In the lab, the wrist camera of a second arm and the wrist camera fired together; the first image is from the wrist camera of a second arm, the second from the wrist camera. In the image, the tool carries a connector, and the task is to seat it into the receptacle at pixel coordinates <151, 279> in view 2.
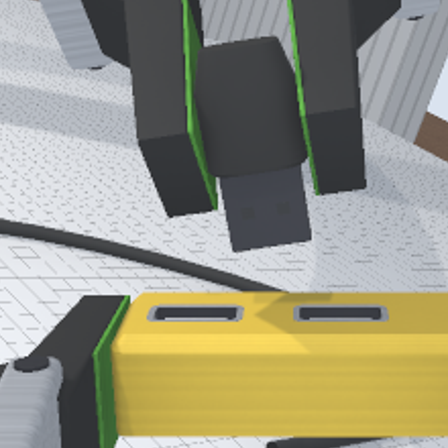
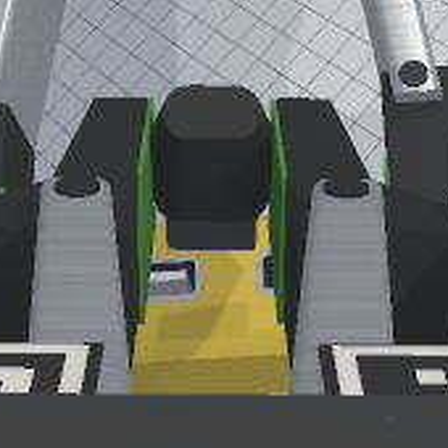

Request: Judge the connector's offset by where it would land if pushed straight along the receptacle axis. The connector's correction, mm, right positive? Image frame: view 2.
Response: -9.9 mm

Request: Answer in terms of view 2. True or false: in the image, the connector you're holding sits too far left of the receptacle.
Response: False

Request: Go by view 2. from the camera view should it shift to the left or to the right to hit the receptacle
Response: to the left

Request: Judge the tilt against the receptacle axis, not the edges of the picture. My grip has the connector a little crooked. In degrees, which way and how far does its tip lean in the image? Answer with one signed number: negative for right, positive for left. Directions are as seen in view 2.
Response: 9°

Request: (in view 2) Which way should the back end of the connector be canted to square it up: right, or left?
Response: It should be canted left.

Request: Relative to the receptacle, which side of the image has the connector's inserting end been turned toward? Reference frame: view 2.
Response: Left
